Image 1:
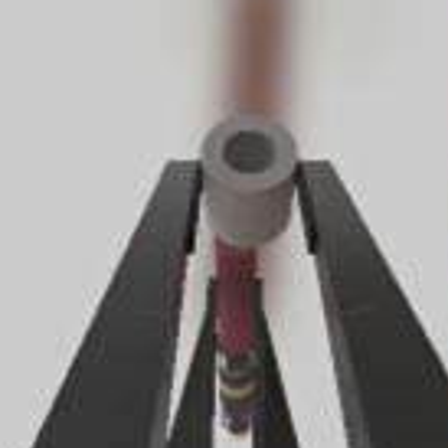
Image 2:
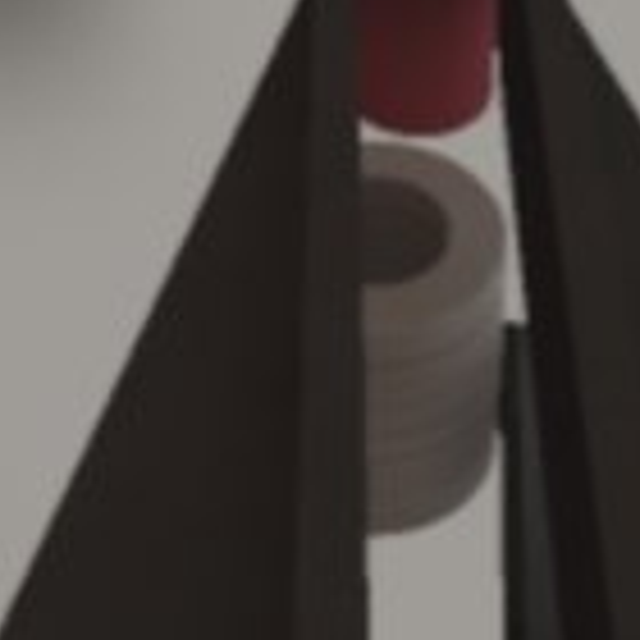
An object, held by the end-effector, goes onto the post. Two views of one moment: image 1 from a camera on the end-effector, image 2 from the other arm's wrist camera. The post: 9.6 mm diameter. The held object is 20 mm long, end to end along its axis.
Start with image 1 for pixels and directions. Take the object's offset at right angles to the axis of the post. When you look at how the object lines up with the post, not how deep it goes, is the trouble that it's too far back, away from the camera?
No
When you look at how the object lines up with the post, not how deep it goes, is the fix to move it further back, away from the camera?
Yes
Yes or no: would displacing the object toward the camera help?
No
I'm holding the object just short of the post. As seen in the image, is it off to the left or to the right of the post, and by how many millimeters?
To the right, 2.7 mm
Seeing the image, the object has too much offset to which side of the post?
The right
